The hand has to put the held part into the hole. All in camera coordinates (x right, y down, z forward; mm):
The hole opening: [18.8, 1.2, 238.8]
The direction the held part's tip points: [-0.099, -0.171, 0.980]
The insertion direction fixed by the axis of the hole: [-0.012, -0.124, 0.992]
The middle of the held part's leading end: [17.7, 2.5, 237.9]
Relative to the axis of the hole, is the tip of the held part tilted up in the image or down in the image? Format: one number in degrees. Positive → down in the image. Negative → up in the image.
-3
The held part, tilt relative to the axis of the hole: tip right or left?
Left
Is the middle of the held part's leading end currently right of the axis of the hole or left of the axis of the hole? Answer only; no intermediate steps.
Left
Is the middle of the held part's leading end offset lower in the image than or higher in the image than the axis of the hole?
Lower
